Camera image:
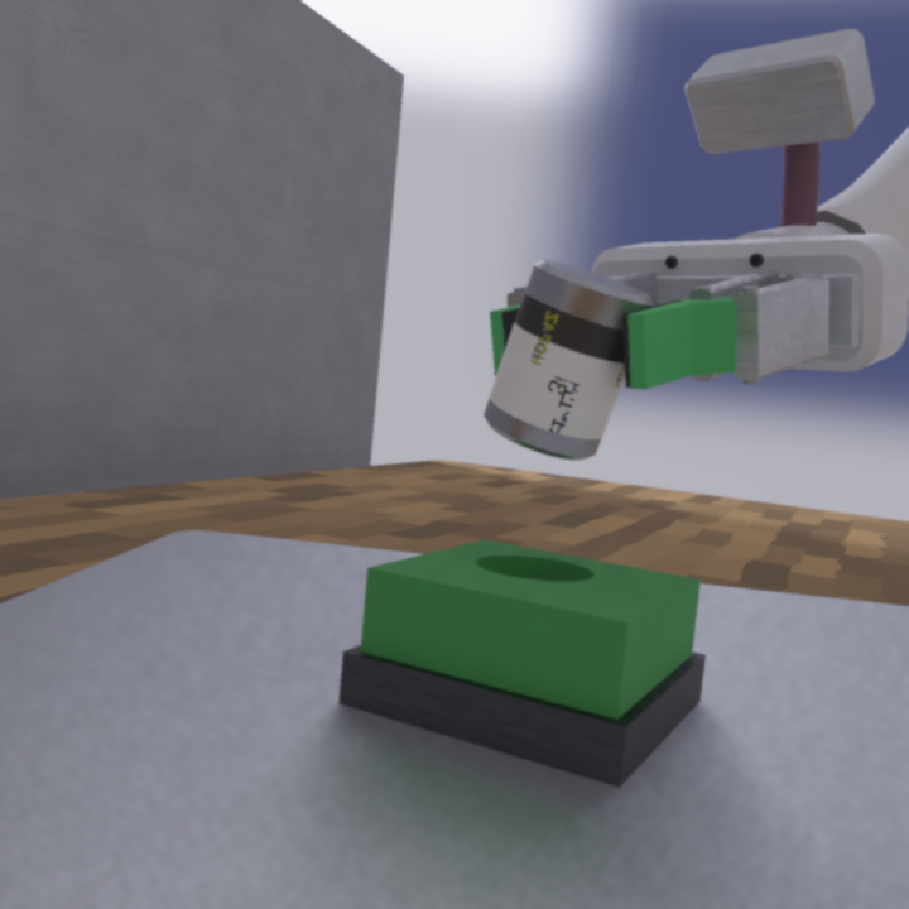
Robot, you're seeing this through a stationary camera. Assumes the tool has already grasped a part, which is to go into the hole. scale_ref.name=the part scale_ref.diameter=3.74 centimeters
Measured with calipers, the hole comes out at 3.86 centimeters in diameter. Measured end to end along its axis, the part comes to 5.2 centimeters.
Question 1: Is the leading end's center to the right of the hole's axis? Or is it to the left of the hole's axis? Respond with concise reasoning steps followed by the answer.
Leading end at [538, 437], hole at [534, 567]
Gap along the axis ≈ 42.1 mm
Pushed straight in, it lands at [524, 569]
Its miss has a component of 9.7 px to the left
Scale that way ≈ 3.13 px/mm
Offset = 9.7 / 3.13 = 3.1 mm
=> left

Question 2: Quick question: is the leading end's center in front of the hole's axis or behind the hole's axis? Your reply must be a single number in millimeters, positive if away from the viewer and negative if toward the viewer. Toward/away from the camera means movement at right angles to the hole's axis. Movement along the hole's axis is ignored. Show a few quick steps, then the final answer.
Leading end at [538, 437], hole at [534, 567]
Gap along the axis ≈ 42.1 mm
Pushed straight in, it lands at [524, 569]
Its miss has a component of 2.7 px toward the viewer
Scale that way ≈ 0.6 px/mm
Offset = 2.7 / 0.6 = 4.5 mm
=> -4.5

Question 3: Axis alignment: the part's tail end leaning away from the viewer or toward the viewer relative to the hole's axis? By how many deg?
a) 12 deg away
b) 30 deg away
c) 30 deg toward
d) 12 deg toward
d

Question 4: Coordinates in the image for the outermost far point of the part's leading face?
[541, 426]

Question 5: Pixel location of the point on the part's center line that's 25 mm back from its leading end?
[564, 363]

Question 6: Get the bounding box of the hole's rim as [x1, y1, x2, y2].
[475, 555, 594, 581]

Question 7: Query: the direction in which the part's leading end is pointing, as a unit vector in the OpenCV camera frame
[-0.30, 0.91, 0.29]

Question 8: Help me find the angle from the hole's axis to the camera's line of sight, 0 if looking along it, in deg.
79

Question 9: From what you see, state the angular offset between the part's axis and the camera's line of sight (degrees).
76

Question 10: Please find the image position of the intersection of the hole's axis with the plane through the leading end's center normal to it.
[547, 438]
